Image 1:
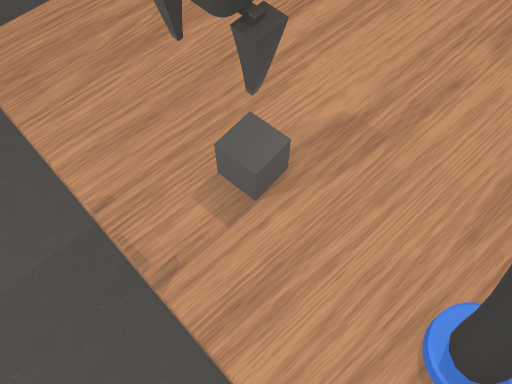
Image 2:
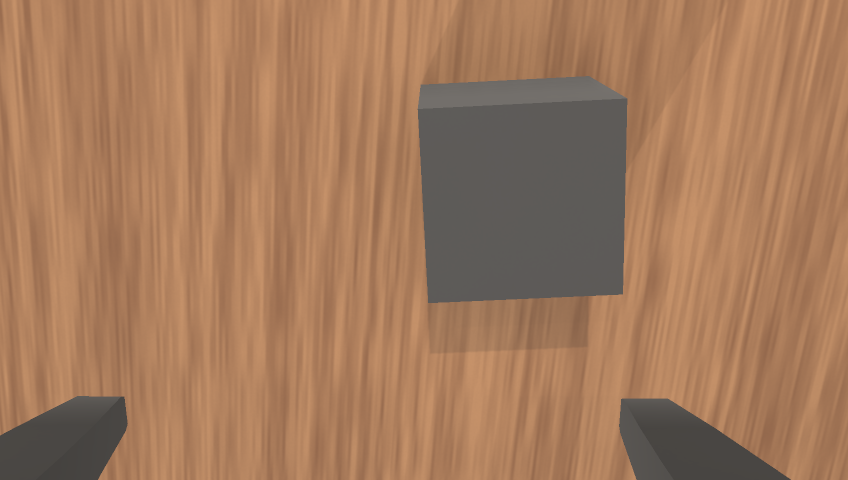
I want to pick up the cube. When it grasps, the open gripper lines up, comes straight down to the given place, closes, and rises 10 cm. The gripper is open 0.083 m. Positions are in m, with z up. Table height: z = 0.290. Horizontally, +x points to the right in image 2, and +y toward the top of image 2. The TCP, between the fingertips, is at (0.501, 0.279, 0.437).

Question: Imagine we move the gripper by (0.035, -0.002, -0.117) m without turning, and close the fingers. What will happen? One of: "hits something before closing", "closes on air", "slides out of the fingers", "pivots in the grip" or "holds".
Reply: holds

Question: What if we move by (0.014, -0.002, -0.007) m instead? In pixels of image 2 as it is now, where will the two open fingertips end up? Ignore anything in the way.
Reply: (221, 403) and (690, 405)
